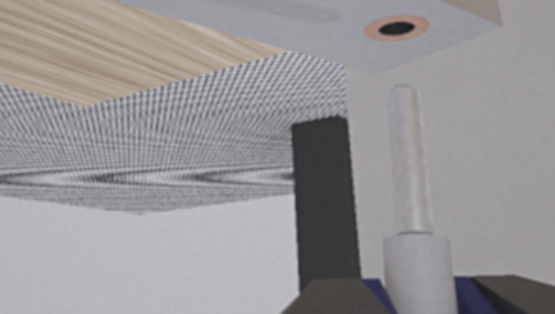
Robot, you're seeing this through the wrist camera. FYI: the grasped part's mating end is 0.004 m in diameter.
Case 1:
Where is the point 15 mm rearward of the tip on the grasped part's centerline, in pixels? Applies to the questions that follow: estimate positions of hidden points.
(413, 212)

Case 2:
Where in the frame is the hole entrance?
(396, 28)

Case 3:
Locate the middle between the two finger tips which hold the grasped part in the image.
(411, 312)

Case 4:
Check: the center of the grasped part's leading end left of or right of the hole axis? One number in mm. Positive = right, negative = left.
-0.2

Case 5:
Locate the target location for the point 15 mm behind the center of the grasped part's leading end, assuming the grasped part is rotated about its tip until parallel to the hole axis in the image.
(418, 214)

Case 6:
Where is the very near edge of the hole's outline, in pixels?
(395, 21)

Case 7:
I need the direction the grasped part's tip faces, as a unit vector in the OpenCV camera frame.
[0.03, -0.88, 0.48]

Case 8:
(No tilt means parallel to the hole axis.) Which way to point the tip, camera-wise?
Toward the camera.

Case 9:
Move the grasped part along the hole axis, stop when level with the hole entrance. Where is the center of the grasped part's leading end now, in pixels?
(395, 30)

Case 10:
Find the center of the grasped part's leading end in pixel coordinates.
(402, 88)

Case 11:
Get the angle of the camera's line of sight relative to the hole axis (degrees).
67

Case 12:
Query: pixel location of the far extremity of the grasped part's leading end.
(403, 92)

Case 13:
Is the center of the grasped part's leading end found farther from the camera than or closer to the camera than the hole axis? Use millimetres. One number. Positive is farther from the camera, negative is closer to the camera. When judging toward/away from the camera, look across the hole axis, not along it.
0.5
